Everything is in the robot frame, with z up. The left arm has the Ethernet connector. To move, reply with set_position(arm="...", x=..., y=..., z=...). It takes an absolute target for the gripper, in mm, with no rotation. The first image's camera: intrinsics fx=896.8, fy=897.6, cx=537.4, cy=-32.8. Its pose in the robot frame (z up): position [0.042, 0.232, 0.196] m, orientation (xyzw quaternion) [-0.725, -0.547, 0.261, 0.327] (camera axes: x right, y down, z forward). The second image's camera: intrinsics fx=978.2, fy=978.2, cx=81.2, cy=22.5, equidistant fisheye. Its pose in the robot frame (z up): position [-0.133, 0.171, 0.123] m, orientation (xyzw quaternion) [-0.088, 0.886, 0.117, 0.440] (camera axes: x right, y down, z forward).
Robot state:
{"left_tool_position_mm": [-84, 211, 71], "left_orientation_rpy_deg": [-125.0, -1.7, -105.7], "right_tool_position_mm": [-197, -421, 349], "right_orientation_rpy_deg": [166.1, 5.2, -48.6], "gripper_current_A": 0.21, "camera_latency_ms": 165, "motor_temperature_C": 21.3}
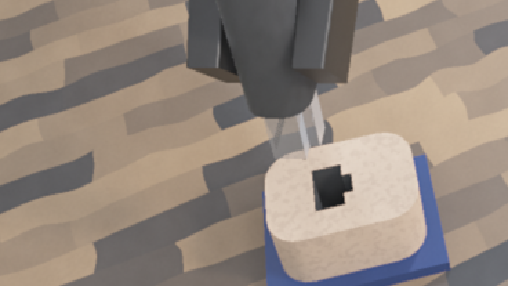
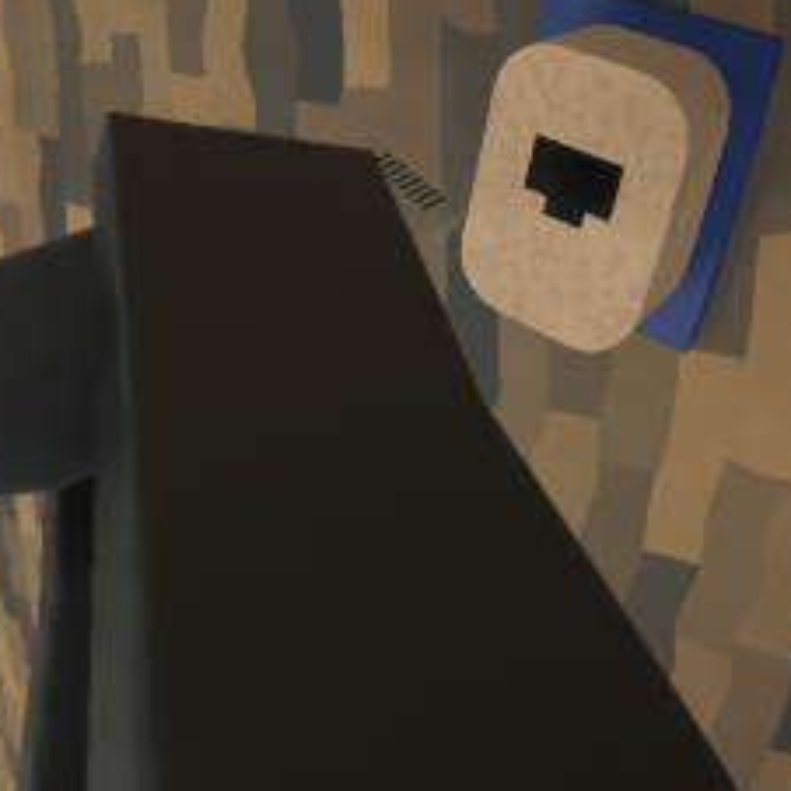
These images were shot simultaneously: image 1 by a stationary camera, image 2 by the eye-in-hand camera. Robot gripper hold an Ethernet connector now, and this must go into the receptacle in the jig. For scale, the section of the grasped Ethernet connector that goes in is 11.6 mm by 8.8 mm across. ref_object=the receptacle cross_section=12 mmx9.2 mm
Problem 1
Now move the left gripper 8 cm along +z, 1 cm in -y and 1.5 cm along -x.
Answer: set_position(arm="left", x=-99, y=201, z=151)
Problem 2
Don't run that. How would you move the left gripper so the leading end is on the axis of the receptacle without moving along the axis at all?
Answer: set_position(arm="left", x=-90, y=214, z=71)
